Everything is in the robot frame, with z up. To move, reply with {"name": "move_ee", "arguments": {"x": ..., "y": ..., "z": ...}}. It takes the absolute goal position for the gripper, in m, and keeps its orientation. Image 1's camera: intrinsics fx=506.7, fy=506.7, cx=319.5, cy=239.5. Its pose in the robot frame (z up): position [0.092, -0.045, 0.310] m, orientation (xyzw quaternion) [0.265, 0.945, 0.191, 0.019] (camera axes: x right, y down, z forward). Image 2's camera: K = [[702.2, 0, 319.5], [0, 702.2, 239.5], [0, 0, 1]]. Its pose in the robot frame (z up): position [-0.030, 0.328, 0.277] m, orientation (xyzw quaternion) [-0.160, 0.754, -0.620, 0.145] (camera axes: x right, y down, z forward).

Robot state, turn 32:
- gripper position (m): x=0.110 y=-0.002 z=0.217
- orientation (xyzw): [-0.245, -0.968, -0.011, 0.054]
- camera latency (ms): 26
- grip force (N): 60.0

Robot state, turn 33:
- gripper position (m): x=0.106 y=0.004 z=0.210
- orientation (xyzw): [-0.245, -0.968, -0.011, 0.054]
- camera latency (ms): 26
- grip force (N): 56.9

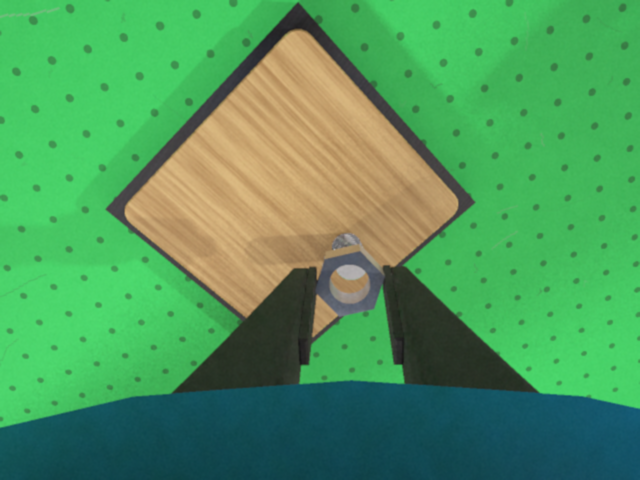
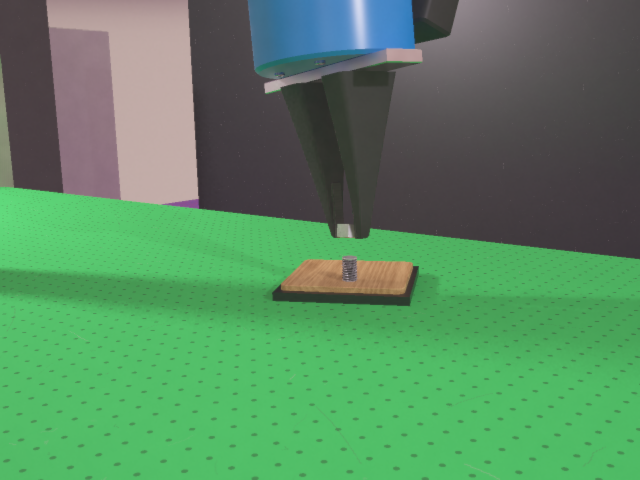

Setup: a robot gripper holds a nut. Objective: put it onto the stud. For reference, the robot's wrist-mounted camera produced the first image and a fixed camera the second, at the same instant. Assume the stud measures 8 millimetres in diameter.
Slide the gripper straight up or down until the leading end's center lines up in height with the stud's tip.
{"name": "move_ee", "arguments": {"x": 0.106, "y": 0.004, "z": 0.201}}
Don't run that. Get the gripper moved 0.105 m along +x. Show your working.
Now at x=0.106 y=0.004 z=0.210
Move by x=0.105 y=0.000 z=0.000
x: 0.106 + 0.105 = 0.211
y: 0.004 + 0.000 = 0.004
z: 0.210 + 0.000 = 0.210
Answer: {"name": "move_ee", "arguments": {"x": 0.211, "y": 0.004, "z": 0.210}}
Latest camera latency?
26 ms
